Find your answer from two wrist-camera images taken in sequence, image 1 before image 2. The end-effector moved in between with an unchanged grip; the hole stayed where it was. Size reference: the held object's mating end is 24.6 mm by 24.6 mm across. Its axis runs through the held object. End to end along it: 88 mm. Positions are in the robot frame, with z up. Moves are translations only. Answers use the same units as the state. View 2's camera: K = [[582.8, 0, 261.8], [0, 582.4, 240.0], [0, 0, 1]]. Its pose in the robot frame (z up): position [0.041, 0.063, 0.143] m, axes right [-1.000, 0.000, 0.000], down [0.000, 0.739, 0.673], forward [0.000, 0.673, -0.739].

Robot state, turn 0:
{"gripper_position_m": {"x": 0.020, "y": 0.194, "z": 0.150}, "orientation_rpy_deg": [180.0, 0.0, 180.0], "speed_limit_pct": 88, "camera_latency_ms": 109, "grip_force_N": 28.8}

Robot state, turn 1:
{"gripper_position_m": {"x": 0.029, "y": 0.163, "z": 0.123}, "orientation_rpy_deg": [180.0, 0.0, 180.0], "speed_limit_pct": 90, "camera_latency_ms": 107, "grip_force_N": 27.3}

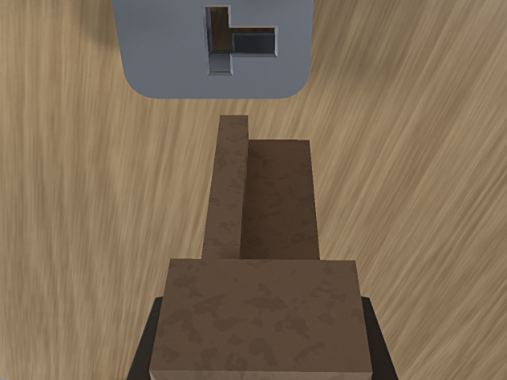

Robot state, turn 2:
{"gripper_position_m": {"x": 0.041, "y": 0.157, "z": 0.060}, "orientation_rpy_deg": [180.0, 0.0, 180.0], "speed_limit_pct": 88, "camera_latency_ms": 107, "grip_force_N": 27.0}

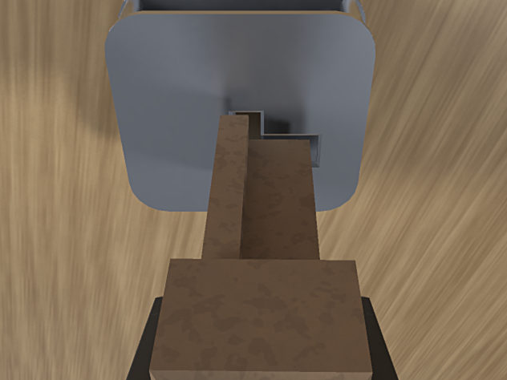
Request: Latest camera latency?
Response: 107 ms

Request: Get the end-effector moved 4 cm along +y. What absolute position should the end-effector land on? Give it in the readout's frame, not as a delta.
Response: {"x": 0.041, "y": 0.197, "z": 0.060}

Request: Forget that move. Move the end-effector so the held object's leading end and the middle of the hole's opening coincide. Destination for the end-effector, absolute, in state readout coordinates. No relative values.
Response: {"x": 0.038, "y": 0.161, "z": 0.053}
